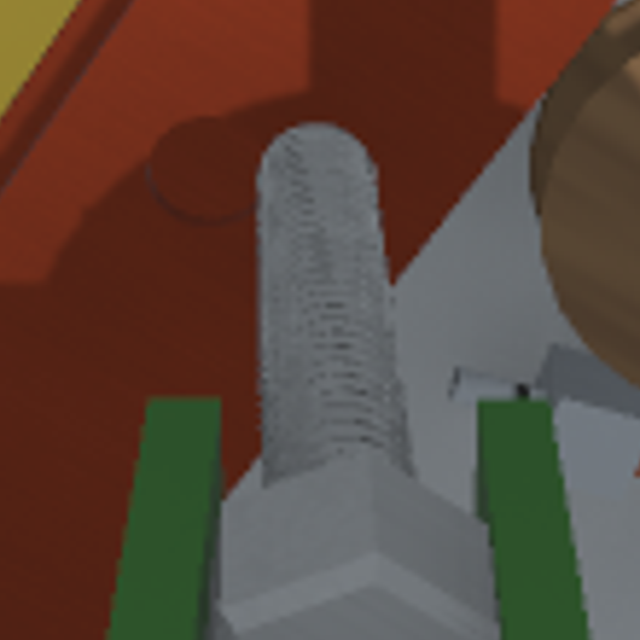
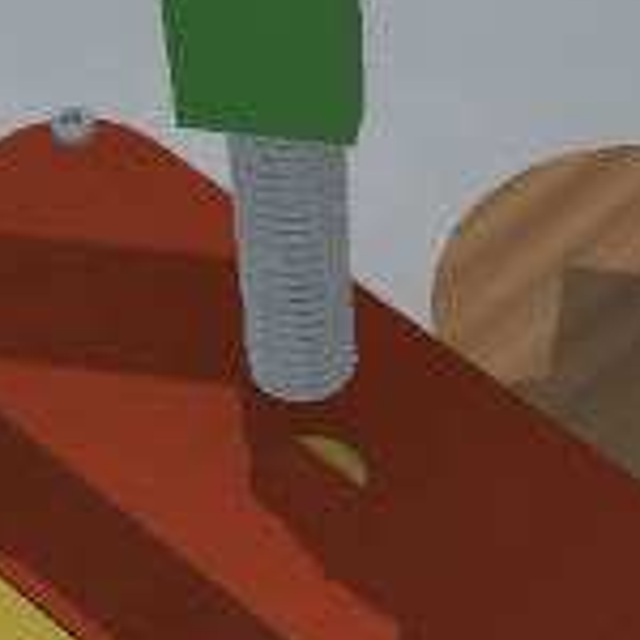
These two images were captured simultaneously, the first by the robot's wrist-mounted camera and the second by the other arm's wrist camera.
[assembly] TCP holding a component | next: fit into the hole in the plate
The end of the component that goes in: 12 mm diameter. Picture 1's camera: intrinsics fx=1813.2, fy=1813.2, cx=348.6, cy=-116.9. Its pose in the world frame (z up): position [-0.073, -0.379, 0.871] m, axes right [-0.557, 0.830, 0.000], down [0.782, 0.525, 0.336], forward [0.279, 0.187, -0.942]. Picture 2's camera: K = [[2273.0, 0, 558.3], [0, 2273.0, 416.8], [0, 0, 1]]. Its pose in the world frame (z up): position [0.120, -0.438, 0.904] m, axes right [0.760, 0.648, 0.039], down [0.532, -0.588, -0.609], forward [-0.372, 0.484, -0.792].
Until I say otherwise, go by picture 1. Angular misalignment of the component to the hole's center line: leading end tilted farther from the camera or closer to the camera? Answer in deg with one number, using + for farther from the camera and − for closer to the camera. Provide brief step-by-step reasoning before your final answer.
If it were straight, the component would be seen about 29° from end-on
It's seen about 28° from end-on
Its rear end leans 29 - 28 = 1° closer to the camera, so its leading end points farther from the camera
So: 1
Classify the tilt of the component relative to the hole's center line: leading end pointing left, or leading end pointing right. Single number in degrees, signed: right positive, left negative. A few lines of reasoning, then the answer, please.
Leading end at [315, 174]
50 mm back along its center line: [339, 496]
If it were straight, that would be at [304, 499]
The difference has a component of 34.6 px right
At about 13.37 px/mm, that's 34.6 / 13.37 = 2.6 mm
Its rear end leans asin(2.6 / 50) = 3° that way, so its leading end points left
So: -3
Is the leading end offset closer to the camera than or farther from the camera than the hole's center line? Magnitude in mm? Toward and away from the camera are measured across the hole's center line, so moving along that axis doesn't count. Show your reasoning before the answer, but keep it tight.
Picture 1: leading end at [315, 174], hole at [208, 172]
Picture 2: leading end at [301, 363], hole at [307, 472]
Let g be the gap along the axis, d the offset away from picture 1's camera, and s the offset to the right in picture 1
s ≈ 10.9 mm
In picture 1 it looks -1.3 mm out along the axis: 0.48 g + 0.87 d - 0.05 s = -1.3
In picture 2 it looks 12.0 mm out along the axis: 0.59 g - 0.27 d + 0.76 s = 12.0
Solving: g = 4.7 mm, d = -3.5 mm
So: closer, 3.5 mm
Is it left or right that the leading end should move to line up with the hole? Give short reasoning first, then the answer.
Leading end at [315, 174], hole at [208, 172]
Gap along the axis ≈ 4.7 mm
Pushed straight in, it lands at [316, 152]
Its miss has a component of 105.4 px right
Scale that way ≈ 9.68 px/mm
Offset = 105.4 / 9.68 = 10.9 mm
So: left
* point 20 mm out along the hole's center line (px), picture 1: [193, 277]
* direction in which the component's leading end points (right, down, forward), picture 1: [-0.05, -0.33, 0.94]
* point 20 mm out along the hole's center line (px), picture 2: [297, 356]
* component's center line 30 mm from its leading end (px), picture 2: [288, 163]
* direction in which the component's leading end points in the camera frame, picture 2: [-0.04, 0.65, 0.76]
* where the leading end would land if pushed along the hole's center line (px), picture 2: [304, 389]
